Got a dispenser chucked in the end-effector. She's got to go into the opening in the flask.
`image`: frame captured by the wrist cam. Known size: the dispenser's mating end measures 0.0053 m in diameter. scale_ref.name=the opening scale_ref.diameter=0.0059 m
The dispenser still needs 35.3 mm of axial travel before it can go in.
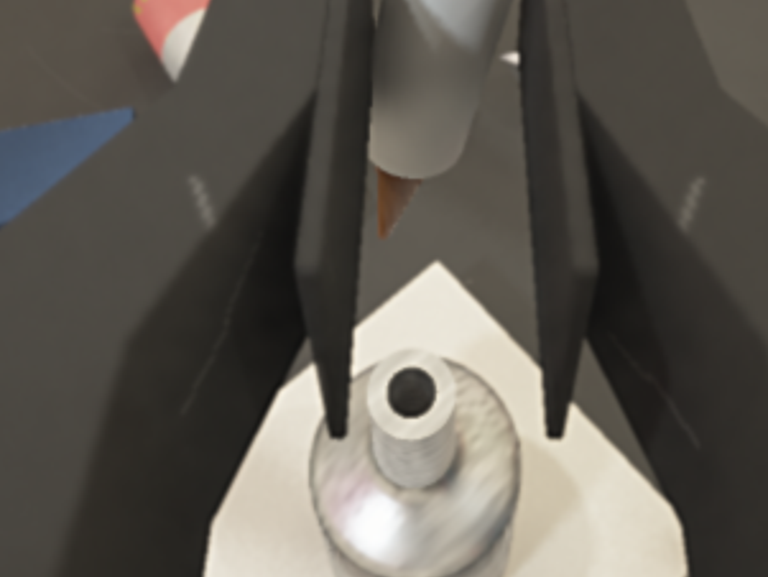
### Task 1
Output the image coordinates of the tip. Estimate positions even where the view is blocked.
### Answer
[383, 234]
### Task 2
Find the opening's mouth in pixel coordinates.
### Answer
[411, 392]
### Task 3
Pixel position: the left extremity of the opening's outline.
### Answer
[386, 395]
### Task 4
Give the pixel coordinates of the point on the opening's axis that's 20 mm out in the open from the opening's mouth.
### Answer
[406, 313]
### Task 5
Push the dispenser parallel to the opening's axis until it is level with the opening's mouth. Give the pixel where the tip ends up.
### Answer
[397, 391]
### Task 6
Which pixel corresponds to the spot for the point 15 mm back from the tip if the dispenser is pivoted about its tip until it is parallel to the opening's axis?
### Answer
[375, 138]
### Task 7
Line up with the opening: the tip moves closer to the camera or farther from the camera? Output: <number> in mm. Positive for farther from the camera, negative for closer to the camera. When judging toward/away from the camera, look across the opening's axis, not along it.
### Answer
-0.3
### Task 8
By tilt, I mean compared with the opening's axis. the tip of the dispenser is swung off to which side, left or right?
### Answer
left
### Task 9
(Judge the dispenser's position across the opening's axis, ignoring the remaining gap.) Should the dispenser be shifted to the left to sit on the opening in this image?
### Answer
No
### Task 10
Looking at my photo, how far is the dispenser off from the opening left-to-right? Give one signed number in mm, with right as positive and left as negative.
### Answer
-1.6 mm
